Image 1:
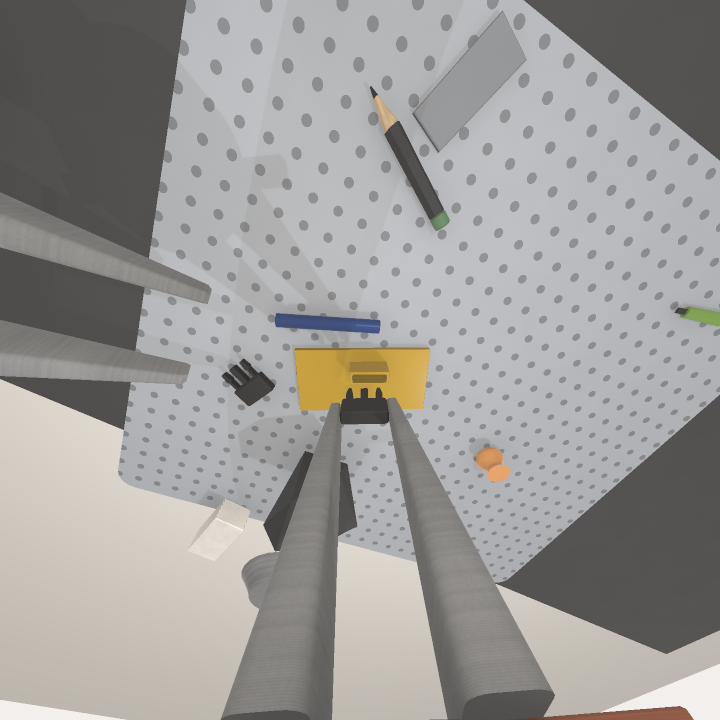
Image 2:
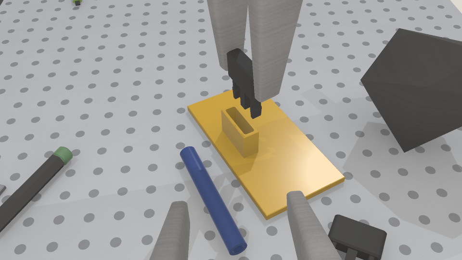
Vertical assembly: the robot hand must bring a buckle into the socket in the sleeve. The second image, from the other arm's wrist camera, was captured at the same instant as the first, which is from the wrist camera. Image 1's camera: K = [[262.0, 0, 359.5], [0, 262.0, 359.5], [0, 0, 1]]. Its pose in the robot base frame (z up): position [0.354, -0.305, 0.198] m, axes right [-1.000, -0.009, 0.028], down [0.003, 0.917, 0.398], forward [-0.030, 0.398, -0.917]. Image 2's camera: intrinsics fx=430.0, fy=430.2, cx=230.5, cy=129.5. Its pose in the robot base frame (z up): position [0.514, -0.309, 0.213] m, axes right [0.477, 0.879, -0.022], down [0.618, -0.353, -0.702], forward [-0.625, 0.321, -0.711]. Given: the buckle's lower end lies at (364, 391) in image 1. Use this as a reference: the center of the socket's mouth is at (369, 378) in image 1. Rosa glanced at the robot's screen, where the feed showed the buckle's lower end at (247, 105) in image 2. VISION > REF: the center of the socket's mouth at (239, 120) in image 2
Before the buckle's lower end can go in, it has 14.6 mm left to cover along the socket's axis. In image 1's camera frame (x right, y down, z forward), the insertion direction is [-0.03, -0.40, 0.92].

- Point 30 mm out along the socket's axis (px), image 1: (372, 400)
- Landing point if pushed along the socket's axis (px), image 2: (246, 122)
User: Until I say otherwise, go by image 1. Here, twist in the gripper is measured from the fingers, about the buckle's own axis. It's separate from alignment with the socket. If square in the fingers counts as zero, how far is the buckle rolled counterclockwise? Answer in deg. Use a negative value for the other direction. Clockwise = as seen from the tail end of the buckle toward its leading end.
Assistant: -3
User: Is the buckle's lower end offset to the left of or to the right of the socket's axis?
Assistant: Left
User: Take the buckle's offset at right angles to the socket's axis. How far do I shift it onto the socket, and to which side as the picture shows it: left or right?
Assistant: 4.9 mm to the right
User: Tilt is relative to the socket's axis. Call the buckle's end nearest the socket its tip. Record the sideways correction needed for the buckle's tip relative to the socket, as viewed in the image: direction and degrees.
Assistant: Left, 2°
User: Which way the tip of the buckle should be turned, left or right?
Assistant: It should be turned to the left.
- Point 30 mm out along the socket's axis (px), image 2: (239, 83)
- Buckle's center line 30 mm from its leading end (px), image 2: (245, 68)
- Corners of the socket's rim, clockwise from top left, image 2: (224, 110), (234, 106), (254, 130), (244, 134)
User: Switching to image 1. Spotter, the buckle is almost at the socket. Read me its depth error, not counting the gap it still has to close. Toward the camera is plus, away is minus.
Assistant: -2.2 mm
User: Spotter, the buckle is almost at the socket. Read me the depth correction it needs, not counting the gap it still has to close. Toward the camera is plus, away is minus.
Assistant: +2.2 mm
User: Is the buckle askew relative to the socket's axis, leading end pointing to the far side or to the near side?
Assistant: Far side
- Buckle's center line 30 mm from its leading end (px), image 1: (364, 414)
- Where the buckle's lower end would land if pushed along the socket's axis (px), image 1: (363, 381)
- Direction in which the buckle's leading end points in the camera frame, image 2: [0.05, 0.65, 0.75]
